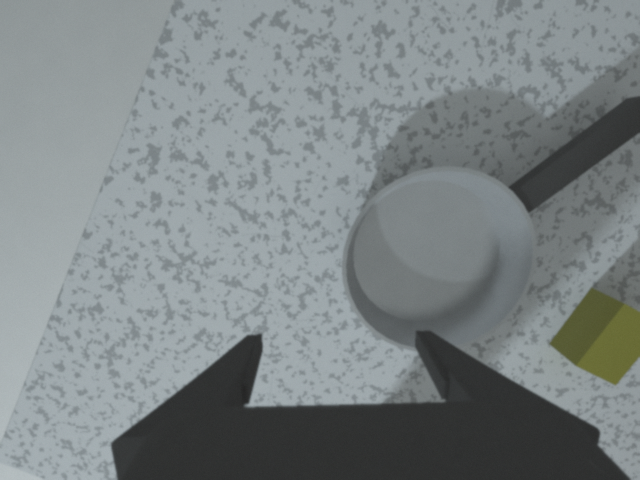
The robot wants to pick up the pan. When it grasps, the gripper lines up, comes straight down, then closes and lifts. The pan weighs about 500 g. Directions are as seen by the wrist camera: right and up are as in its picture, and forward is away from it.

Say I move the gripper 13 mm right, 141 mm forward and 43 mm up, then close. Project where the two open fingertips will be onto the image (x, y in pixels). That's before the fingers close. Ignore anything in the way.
(306, 238) and (383, 237)

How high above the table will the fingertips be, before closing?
21 mm

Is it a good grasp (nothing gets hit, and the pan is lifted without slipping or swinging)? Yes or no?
No
